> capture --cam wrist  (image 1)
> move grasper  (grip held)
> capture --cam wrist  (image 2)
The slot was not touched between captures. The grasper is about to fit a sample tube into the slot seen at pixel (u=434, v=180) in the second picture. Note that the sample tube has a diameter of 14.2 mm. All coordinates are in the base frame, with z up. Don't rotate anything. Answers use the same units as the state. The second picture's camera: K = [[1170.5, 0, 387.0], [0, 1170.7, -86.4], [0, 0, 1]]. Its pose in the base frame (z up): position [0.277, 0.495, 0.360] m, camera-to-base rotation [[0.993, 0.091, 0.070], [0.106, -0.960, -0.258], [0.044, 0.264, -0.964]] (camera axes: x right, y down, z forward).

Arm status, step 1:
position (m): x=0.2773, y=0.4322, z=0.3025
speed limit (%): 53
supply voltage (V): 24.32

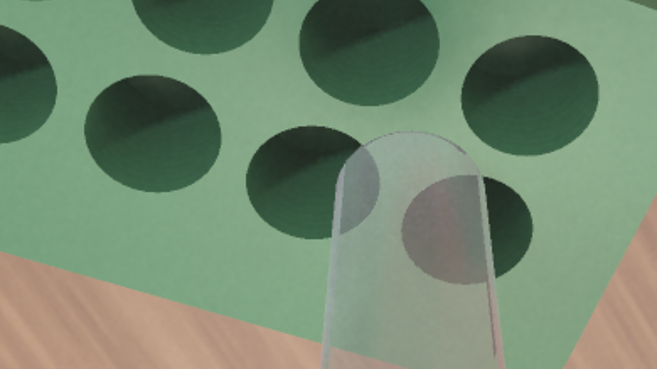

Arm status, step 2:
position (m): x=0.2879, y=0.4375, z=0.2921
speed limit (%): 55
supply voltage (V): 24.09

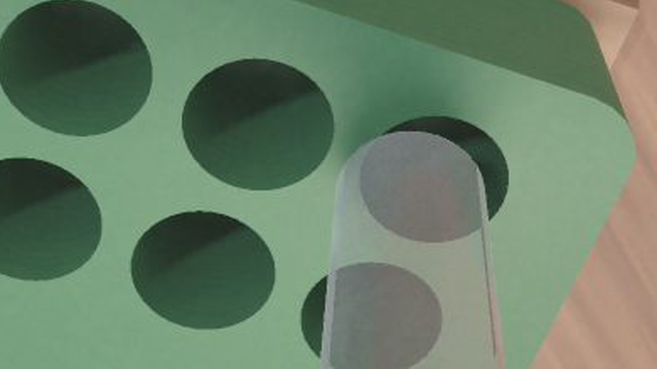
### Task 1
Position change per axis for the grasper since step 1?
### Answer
x=0.0106, y=0.0053, z=-0.0104
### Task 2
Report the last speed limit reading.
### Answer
55%
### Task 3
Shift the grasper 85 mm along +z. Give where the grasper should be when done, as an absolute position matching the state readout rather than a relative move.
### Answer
x=0.2879, y=0.4375, z=0.3771
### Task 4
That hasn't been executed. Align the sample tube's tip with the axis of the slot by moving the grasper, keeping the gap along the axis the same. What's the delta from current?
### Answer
x=0.0027, y=-0.0014, z=-0.0001
